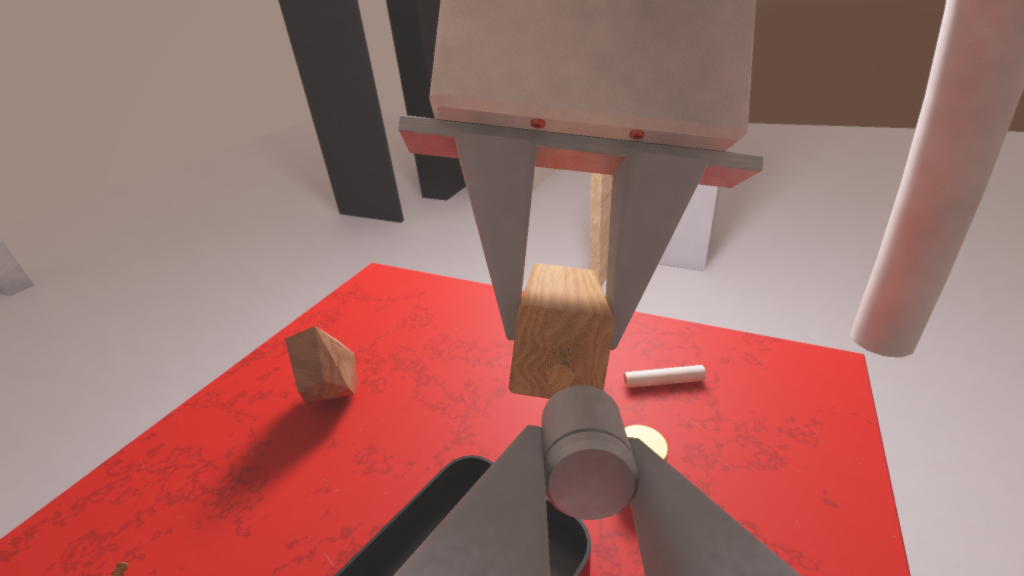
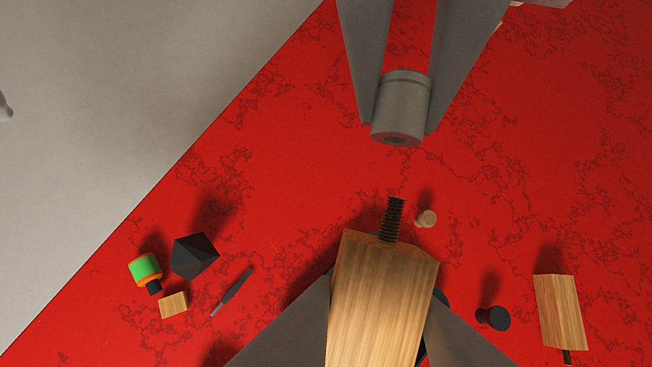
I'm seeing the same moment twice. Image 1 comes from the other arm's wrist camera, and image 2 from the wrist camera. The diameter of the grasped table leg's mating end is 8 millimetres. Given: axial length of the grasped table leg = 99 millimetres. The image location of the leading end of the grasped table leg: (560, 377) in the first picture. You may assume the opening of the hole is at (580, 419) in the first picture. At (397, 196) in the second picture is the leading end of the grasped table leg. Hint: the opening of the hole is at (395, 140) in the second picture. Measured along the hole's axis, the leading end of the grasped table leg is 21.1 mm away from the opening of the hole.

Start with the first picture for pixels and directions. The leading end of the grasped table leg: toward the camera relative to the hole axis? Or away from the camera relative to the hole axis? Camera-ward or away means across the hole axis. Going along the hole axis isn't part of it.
Toward
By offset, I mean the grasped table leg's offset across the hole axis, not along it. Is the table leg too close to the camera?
Yes.
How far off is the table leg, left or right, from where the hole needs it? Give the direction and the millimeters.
4.0 mm left
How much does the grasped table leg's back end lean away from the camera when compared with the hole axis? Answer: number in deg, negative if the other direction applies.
5
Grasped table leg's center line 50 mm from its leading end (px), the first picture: (560, 326)
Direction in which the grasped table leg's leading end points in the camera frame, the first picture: [-0.10, 0.22, -0.97]
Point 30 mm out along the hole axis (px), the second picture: (382, 218)
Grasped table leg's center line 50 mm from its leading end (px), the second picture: (365, 328)
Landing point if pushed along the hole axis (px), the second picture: (406, 142)
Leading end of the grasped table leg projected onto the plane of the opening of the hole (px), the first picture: (564, 417)
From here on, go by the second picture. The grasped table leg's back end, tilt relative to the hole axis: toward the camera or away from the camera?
Away
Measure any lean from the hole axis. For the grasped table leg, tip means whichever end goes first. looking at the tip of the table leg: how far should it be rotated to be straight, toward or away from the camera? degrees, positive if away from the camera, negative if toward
+4°
